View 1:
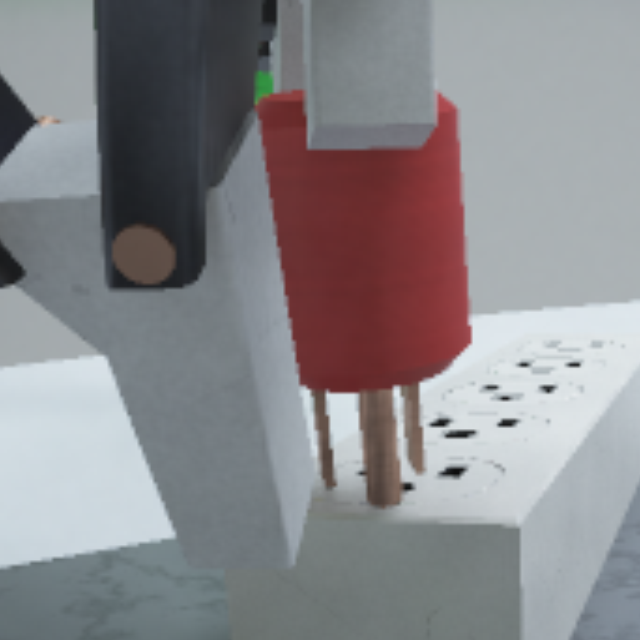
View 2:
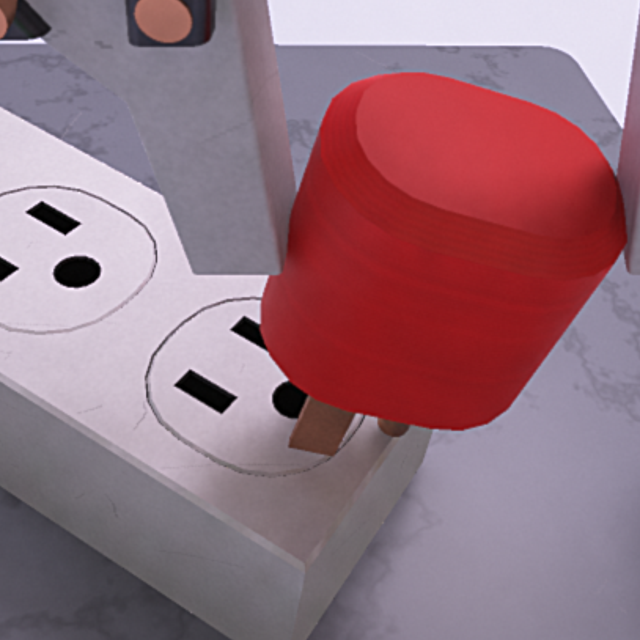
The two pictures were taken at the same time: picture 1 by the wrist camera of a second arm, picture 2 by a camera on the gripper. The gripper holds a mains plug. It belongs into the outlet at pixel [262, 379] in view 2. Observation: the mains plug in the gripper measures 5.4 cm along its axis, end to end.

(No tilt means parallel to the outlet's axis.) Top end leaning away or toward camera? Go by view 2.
toward

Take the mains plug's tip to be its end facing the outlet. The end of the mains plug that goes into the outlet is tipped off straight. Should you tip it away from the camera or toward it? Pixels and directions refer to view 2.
toward

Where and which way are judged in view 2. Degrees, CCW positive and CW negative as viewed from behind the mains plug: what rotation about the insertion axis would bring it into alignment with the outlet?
-27°

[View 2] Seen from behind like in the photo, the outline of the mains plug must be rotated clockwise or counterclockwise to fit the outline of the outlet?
clockwise

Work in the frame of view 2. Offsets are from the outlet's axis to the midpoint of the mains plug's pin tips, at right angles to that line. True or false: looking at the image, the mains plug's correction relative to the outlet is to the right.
False

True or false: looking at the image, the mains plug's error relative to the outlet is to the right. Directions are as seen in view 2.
True

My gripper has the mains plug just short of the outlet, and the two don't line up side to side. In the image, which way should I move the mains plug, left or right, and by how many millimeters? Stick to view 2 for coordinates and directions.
Left, 13.5 mm

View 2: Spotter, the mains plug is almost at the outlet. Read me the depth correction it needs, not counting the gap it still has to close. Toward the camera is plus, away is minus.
-5.6 mm

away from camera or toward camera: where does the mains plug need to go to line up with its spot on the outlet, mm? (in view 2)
away from camera, 5.6 mm

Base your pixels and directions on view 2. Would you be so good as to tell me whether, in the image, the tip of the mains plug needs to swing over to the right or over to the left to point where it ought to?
It needs to swing 8° over to the right.

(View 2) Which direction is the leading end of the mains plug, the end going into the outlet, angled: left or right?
left

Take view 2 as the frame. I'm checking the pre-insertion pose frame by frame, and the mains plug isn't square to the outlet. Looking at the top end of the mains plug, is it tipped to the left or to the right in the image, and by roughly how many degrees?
To the right, about 8°
